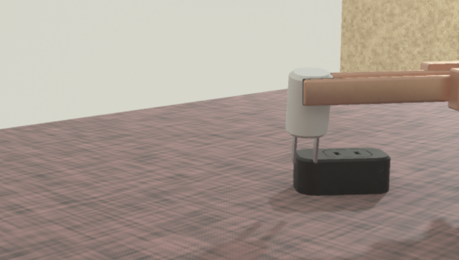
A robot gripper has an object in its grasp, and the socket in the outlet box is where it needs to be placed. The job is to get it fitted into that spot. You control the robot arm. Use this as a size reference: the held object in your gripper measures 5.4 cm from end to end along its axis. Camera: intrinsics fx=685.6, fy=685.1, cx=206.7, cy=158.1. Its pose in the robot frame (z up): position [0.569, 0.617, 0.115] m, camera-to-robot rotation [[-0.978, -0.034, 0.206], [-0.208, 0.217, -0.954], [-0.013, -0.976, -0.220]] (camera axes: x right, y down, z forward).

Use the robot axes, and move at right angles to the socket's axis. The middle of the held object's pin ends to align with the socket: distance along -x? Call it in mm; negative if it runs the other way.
24.3
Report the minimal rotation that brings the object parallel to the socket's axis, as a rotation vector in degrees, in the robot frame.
[11, 4, 0]
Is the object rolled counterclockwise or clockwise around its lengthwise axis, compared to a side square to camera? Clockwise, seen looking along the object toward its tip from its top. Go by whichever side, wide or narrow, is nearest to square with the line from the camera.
Counterclockwise
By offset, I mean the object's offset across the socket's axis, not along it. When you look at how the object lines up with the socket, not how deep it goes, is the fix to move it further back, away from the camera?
Yes
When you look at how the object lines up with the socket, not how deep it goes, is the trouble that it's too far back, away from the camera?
No
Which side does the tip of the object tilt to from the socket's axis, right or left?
Left
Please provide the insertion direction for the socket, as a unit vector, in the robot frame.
[0.00, 0.00, -1.00]
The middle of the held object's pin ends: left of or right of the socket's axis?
Left
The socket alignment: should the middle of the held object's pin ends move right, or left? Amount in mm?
Right, 25.6 mm
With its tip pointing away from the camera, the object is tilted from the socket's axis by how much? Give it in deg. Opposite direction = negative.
11
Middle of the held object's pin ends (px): x=304, y=161
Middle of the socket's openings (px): x=347, y=153
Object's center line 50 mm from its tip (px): x=310, y=79
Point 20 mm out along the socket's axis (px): x=348, y=121
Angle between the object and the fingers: 89 degrees
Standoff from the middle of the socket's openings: 1.8 mm
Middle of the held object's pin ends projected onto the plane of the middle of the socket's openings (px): x=304, y=164
